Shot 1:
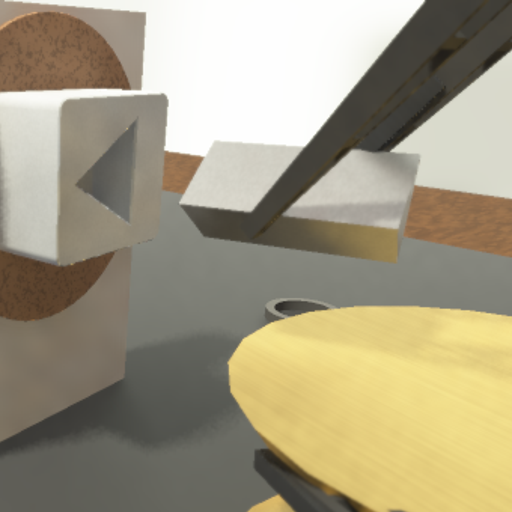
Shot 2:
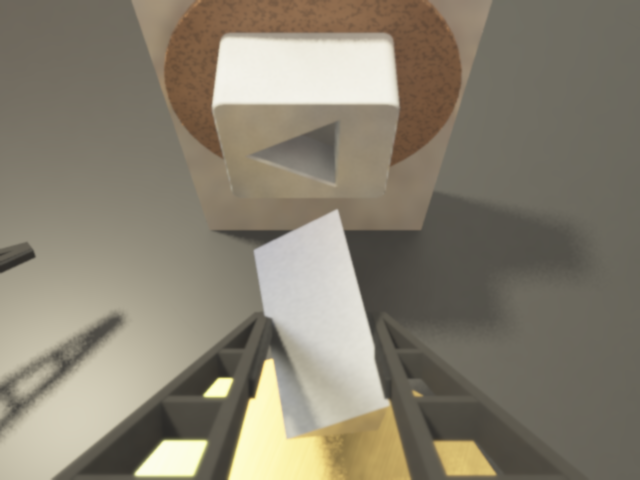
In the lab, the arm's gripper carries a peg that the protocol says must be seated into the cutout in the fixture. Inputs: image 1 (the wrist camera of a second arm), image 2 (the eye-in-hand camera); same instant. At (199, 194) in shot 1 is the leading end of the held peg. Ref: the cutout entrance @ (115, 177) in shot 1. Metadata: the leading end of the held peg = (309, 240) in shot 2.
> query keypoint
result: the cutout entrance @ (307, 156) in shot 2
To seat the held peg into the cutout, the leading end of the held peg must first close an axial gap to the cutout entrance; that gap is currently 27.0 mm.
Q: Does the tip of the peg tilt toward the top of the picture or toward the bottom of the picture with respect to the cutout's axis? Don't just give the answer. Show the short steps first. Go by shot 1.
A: Tip at (199, 194)
30 mm back along its center line: (319, 207)
If it were straight, that would be at (310, 211)
The difference has a component of 5.5 px toward the top of the picture
At about 4.39 px/mm, that's 5.5 / 4.39 = 1.3 mm
Its back end leans asin(1.3 / 30) = 2° that way, so its tip points toward the bottom of the picture
Final answer: Down
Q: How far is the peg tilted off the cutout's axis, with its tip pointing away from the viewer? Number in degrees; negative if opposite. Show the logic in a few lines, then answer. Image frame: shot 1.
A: If it were straight, the peg would be seen about 60° from end-on
It's seen about 72° from end-on
Its back end leans 72 - 60 = 12° away from the viewer, so its tip points toward the viewer
Final answer: -12
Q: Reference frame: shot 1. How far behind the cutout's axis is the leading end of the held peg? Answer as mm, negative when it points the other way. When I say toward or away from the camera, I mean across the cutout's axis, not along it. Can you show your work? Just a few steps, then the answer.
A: Shot 1: tip at (199, 194), cutout at (115, 177)
Shot 2: tip at (309, 240), cutout at (307, 156)
Let g be the gap along the axis, d the offset away from shot 1's camera, and s the offset downward in shot 1
s ≈ 1.1 mm
In shot 1 it looks 22.3 mm out along the axis: 0.8 g + 0.6 d = 22.3
In shot 2 it looks 0.8 mm across the axis (right is positive): 0.99 d - 0.17 s = 0.8
Solving: g = 27.1 mm, d = 1.0 mm
Final answer: 1.0
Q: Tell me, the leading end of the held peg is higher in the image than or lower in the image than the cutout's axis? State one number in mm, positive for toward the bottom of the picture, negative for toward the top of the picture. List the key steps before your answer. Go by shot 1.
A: Tip at (199, 194), cutout at (115, 177)
Gap along the axis ≈ 27.0 mm
Pushed straight in, it lands at (117, 181)
Its miss has a component of 4.0 px toward the bottom of the picture
Scale that way ≈ 3.64 px/mm
Offset = 4.0 / 3.64 = 1.1 mm
Final answer: 1.1
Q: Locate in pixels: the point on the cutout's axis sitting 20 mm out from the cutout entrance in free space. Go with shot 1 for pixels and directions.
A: (175, 186)
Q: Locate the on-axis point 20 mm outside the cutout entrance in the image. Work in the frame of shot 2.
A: (306, 215)
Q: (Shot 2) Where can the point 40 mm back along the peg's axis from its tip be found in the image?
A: (342, 386)
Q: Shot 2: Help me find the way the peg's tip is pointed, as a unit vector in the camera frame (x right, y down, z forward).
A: [-0.20, -0.85, 0.48]
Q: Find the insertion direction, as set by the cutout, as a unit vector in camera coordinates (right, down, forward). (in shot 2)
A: [0.00, -0.87, 0.49]
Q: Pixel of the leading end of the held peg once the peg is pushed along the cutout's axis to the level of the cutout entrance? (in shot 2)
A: (309, 159)
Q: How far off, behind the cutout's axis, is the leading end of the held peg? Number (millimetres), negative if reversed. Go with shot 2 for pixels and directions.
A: 1.2
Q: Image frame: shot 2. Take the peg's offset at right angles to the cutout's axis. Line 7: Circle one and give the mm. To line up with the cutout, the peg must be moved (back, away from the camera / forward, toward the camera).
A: Forward, toward the camera, 1.2 mm
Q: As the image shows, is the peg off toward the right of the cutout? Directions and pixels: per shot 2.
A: Yes
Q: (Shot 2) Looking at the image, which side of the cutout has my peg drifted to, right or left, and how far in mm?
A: Right, 0.8 mm
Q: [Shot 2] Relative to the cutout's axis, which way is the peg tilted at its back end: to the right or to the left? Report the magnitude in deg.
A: Right, 12 degrees
